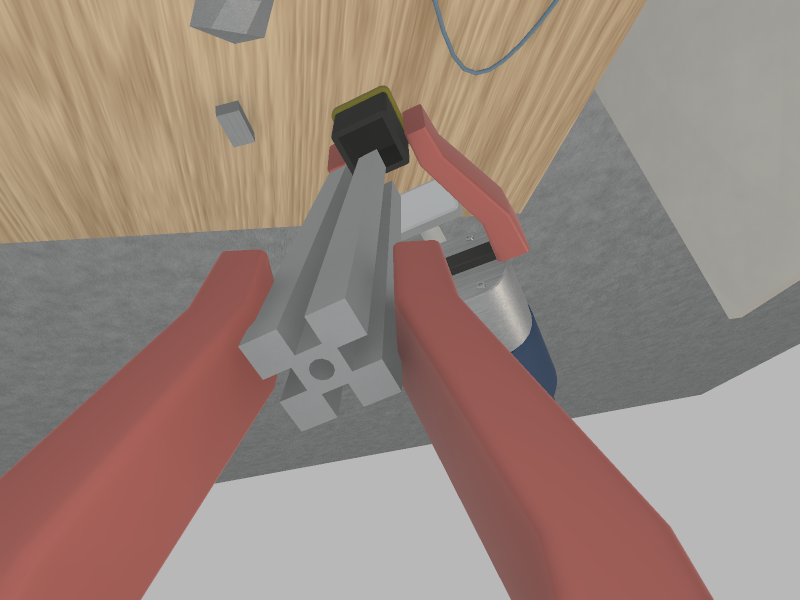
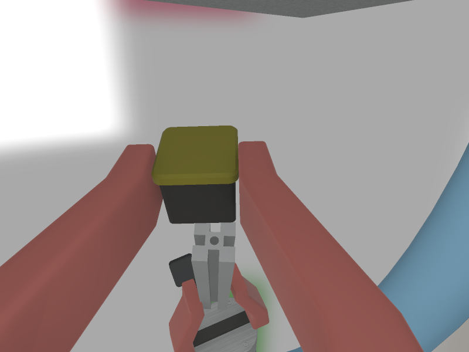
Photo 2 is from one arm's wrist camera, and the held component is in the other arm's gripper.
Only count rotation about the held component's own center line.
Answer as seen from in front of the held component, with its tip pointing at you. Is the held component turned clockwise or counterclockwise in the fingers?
clockwise
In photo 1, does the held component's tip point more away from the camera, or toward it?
away
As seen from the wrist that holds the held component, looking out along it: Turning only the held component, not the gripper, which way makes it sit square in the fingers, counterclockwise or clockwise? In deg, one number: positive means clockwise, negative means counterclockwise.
23
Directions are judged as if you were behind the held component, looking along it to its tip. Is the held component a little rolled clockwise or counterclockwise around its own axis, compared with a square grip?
counterclockwise
